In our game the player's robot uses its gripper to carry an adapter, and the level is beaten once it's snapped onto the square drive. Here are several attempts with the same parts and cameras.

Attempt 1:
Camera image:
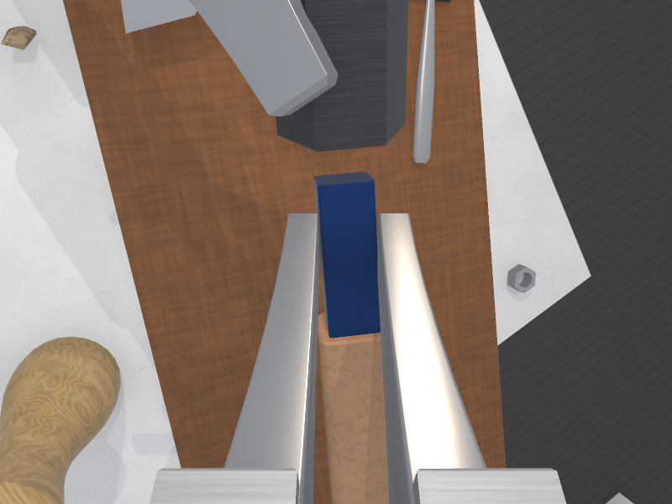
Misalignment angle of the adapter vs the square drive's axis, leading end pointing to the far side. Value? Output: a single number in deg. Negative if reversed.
12
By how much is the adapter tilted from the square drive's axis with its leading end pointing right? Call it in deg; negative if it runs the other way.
-1
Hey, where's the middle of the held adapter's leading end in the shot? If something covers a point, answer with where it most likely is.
[342, 130]
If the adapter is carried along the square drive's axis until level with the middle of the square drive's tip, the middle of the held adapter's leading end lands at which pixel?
[345, 177]
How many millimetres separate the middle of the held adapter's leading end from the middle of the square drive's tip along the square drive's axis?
10 mm

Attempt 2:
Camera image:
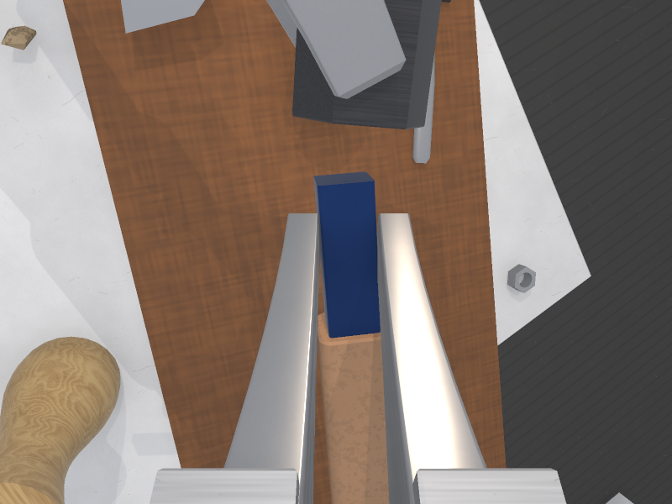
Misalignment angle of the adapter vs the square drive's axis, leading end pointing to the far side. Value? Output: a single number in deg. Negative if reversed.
-1
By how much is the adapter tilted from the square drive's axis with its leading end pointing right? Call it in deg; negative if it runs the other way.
-9
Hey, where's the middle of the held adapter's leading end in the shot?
[359, 121]
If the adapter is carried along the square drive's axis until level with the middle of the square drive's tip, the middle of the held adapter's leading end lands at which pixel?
[362, 179]
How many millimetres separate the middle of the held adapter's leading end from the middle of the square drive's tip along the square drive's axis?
12 mm

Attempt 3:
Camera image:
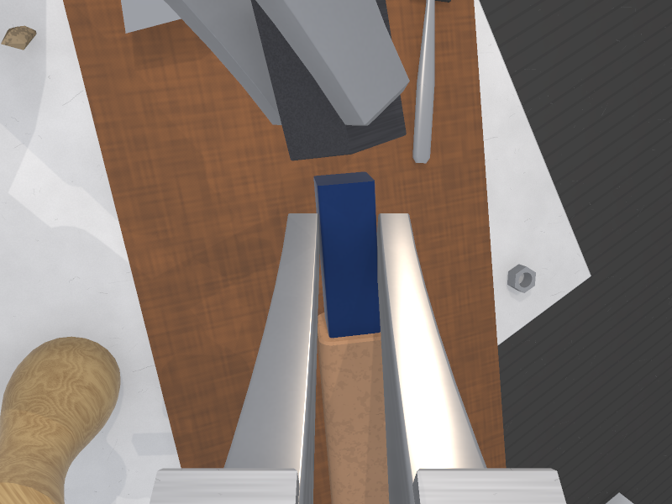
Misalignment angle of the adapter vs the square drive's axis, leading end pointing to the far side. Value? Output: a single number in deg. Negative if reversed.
3
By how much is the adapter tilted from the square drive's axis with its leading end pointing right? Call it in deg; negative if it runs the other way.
8
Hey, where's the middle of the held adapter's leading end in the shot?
[345, 142]
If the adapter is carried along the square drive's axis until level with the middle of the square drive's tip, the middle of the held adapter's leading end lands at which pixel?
[347, 177]
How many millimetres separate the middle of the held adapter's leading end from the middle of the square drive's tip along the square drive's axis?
8 mm

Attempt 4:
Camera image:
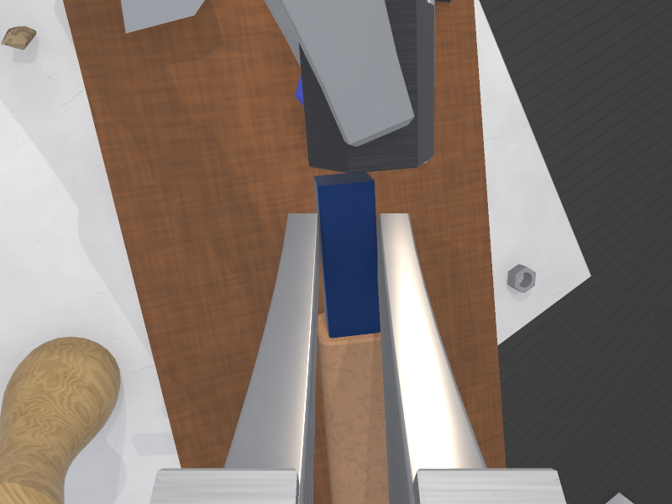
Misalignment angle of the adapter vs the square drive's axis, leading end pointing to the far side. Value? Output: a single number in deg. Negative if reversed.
0
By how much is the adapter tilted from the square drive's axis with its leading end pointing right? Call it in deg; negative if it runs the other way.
0
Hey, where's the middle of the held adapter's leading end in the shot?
[372, 161]
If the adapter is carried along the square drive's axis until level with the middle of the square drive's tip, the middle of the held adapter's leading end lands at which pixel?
[372, 175]
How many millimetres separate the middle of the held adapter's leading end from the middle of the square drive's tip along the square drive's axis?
3 mm

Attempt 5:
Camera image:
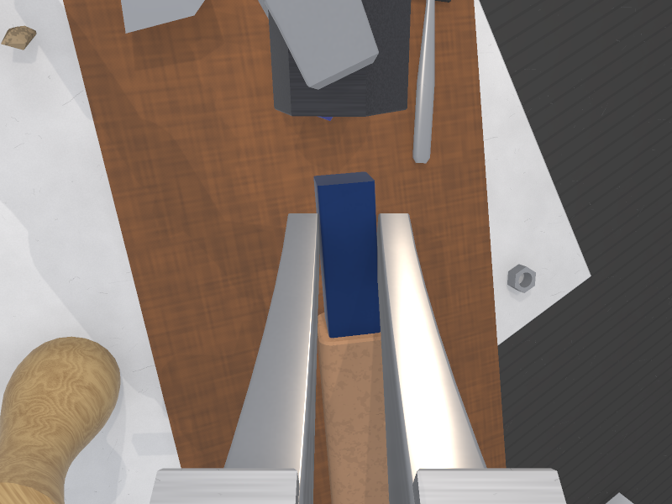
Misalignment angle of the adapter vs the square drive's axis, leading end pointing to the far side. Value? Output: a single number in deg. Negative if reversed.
3
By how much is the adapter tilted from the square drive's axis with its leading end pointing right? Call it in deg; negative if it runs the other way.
-3
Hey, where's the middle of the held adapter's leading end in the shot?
[339, 109]
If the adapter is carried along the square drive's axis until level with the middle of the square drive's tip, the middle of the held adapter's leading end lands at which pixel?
[343, 179]
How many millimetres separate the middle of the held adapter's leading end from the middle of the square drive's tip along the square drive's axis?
15 mm

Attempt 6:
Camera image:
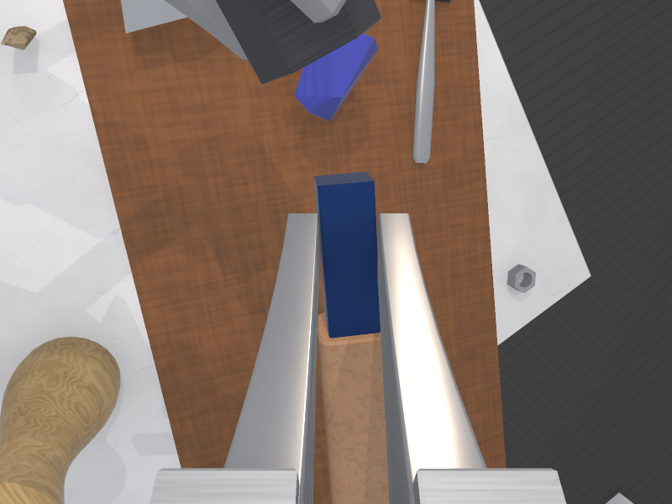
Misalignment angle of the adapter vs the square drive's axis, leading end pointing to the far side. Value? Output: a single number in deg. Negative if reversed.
8
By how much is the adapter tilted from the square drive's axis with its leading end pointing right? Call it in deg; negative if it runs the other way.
23
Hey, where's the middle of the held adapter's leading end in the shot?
[321, 52]
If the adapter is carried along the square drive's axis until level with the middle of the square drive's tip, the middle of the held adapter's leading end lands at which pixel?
[329, 177]
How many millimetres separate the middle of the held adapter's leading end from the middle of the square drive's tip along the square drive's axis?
27 mm

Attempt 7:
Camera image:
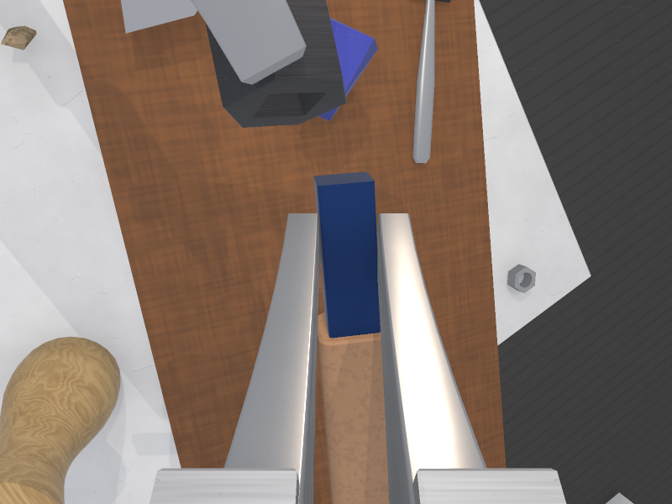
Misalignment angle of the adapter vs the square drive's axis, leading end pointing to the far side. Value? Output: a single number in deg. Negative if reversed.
-22
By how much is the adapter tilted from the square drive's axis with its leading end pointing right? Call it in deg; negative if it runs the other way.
8
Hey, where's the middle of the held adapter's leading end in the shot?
[288, 105]
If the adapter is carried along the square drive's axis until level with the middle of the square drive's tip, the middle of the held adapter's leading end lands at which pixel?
[295, 181]
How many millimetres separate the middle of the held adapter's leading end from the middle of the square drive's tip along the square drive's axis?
17 mm

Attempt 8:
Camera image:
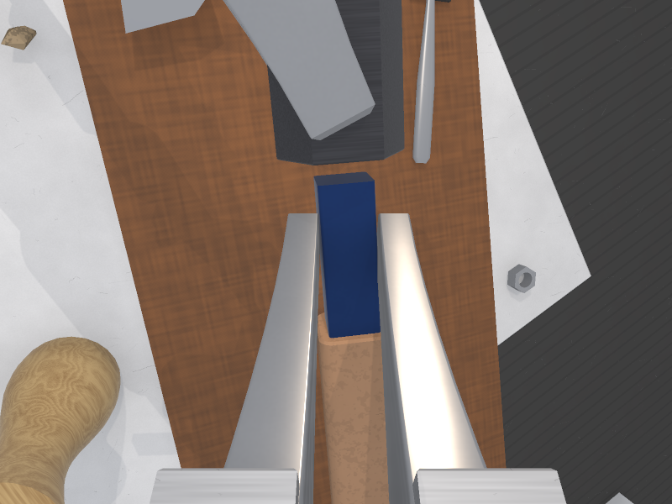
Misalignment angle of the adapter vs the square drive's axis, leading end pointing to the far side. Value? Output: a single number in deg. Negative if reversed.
0
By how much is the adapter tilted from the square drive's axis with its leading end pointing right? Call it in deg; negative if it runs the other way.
0
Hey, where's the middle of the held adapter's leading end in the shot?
[341, 154]
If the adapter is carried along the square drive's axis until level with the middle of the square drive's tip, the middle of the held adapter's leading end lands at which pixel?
[342, 178]
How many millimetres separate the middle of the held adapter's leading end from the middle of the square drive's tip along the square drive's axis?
5 mm
